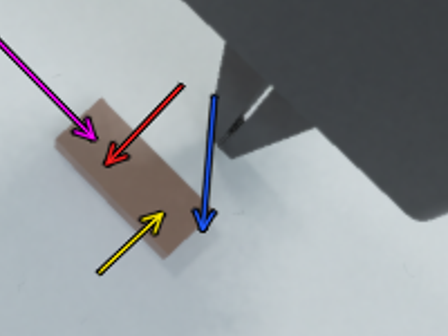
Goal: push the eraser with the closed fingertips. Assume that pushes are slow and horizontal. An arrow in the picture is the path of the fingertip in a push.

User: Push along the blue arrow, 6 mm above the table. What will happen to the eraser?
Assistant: It slides, and turns clockwise by about 15° (seen from above).
